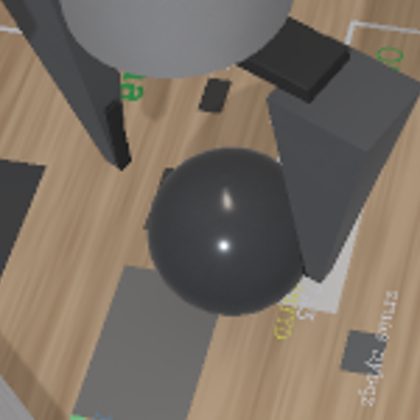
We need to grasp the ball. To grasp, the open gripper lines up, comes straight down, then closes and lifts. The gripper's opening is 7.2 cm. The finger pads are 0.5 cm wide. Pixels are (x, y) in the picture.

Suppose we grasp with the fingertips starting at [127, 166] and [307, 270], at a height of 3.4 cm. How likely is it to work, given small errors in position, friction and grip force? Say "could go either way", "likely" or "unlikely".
could go either way
